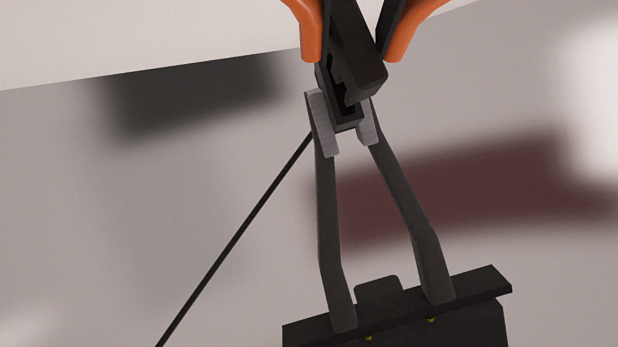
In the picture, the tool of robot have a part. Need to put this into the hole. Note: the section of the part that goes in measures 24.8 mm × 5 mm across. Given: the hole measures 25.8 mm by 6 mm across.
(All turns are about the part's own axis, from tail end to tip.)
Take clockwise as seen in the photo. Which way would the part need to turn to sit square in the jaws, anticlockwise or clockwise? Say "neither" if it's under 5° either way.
clockwise
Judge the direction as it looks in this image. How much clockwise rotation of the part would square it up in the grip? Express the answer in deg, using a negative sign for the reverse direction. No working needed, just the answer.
24
